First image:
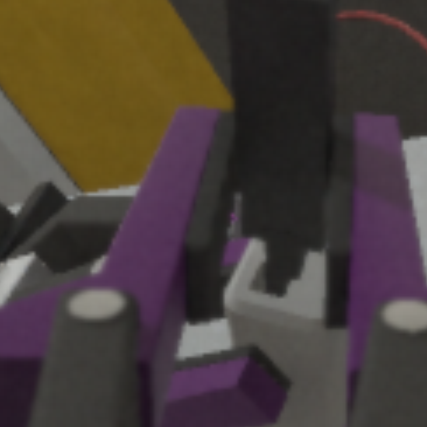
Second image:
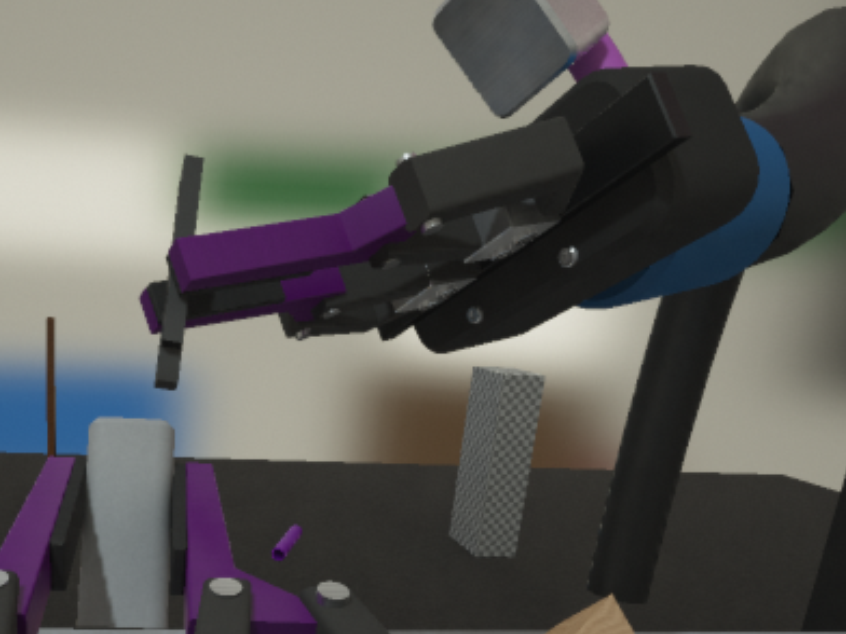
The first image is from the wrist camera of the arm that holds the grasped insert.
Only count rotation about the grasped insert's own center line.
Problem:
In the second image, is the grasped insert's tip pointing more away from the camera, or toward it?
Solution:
toward
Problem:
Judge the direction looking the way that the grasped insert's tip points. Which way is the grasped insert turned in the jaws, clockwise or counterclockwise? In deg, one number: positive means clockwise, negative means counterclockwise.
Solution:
12
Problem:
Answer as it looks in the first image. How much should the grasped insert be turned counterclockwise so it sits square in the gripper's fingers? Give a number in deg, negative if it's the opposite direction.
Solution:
12
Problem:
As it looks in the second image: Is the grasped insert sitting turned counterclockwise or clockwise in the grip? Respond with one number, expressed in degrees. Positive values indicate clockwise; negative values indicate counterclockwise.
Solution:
-12
